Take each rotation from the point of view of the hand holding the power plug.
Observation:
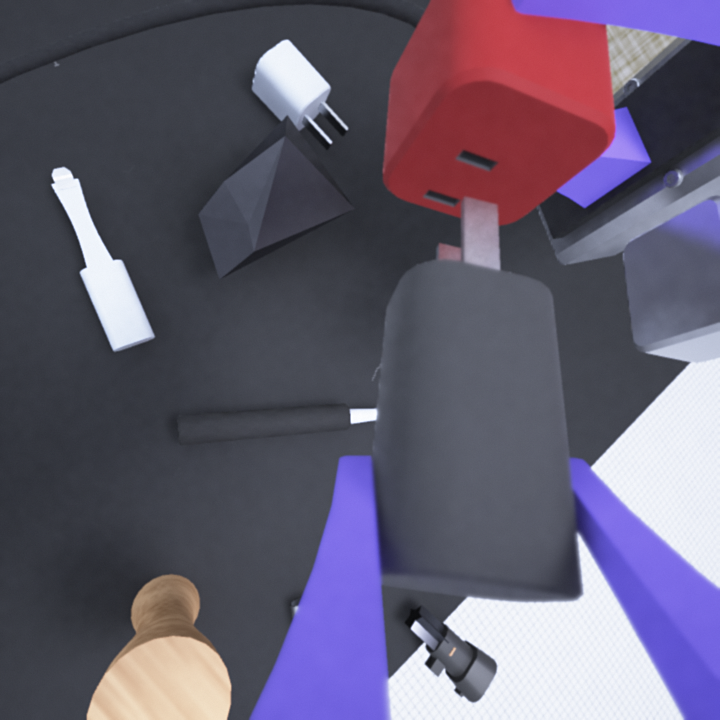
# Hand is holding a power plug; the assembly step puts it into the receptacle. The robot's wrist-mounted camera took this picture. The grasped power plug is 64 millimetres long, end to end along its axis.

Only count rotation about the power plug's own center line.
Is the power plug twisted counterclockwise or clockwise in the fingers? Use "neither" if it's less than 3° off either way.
clockwise
